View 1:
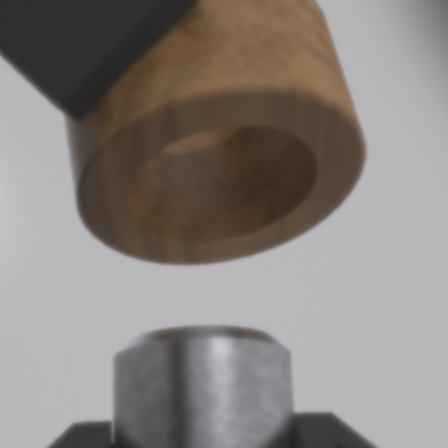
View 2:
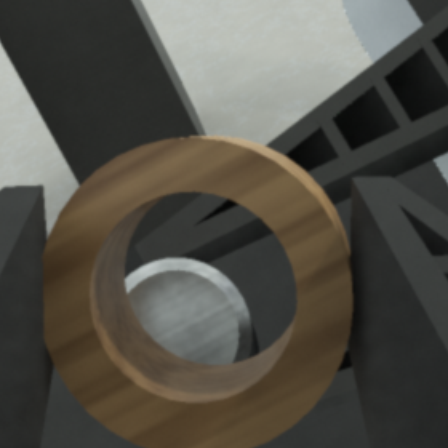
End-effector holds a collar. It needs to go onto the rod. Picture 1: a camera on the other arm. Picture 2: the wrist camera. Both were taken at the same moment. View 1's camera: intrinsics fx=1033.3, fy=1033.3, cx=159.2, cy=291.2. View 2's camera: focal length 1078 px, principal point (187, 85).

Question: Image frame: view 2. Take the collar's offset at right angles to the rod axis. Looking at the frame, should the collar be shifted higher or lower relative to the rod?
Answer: Lower
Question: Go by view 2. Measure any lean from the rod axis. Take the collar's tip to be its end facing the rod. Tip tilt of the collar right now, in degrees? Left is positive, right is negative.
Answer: -8°
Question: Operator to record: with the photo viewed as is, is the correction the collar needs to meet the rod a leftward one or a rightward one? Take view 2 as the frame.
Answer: Leftward
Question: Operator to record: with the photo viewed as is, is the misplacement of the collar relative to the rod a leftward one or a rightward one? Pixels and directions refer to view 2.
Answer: Rightward
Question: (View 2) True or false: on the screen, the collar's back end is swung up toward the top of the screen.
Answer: False
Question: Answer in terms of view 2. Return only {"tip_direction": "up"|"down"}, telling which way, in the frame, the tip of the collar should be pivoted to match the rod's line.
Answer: {"tip_direction": "down"}
